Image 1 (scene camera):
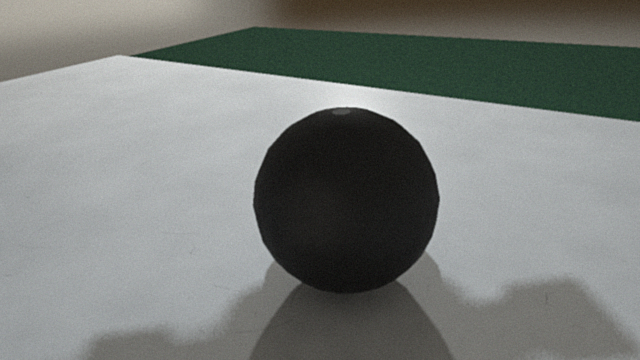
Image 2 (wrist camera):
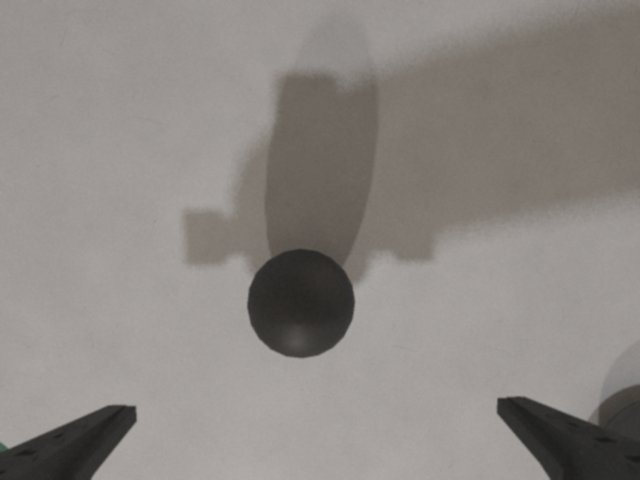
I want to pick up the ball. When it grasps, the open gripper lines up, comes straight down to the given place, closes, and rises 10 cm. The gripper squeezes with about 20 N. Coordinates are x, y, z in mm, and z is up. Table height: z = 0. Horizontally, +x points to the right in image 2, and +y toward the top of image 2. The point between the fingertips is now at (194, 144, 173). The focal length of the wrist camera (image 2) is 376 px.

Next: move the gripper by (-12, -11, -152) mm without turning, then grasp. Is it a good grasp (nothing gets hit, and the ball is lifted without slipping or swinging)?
Yes

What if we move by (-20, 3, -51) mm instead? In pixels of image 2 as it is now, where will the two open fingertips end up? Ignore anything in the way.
(147, 327) and (377, 322)
